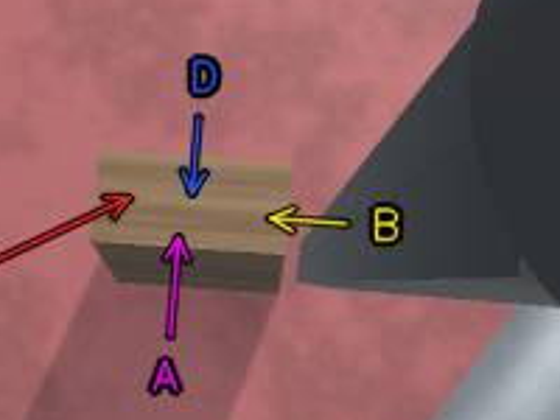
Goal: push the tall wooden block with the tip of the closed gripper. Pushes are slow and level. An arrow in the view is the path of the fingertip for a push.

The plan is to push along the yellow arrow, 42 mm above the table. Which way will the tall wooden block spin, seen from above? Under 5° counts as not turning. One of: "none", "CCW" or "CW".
none
